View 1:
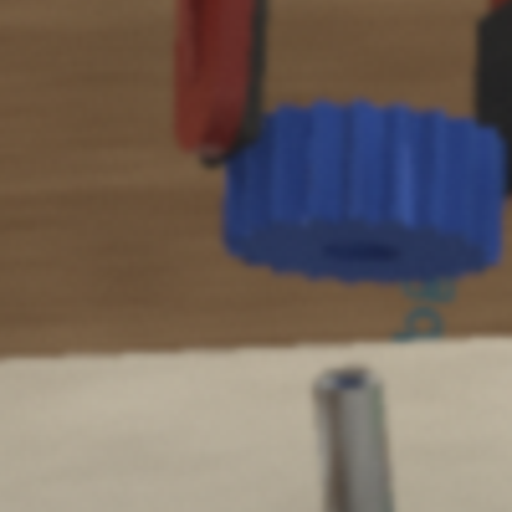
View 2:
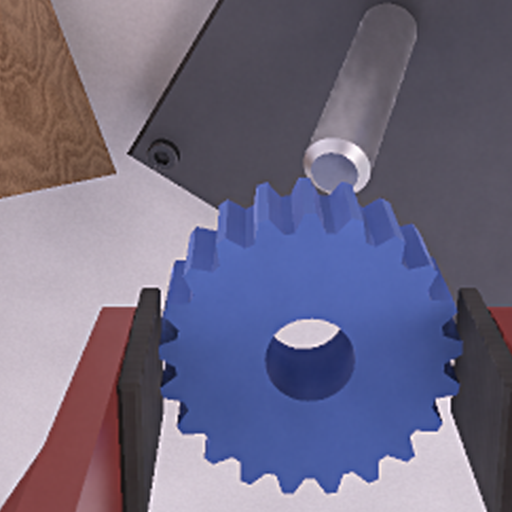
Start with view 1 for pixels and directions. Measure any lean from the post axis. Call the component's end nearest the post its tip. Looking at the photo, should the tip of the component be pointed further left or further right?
It should be pointed further right.

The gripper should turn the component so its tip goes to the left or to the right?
So the tip goes to the right.

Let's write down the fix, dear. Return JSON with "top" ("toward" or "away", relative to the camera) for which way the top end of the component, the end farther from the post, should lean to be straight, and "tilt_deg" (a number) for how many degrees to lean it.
{"top": "toward", "tilt_deg": 24}

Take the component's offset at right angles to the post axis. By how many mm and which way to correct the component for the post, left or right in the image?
3 mm left

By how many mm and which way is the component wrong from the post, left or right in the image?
3 mm right

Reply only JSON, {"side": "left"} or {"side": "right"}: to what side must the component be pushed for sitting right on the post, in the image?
{"side": "left"}

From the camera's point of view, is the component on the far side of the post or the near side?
The near side

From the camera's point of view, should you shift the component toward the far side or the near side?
The far side

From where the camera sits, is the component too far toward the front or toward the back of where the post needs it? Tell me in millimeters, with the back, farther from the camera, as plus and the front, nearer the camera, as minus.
-8 mm
